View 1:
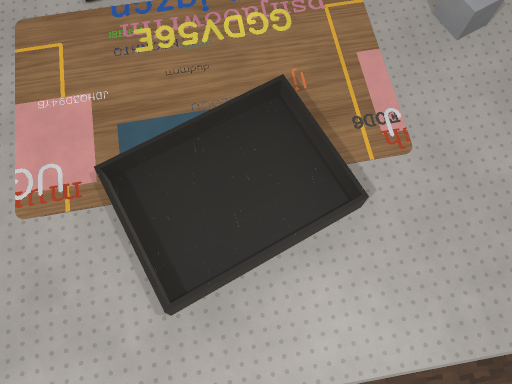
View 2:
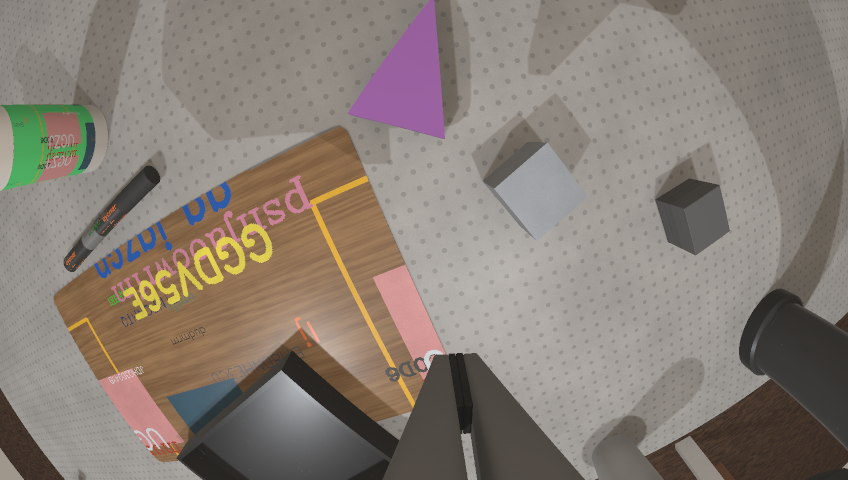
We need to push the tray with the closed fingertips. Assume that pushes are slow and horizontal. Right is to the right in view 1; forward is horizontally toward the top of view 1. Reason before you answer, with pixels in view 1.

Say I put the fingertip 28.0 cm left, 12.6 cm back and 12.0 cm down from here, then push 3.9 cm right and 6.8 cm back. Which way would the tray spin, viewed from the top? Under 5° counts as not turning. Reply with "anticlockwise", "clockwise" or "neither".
Center of mass: [231, 189]
Path: [97, 147] to [136, 223]
Looking along the push, its line passes 8.2 cm right of the center of mass.
Pushing on the right turns it counterclockwise.
Answer: anticlockwise
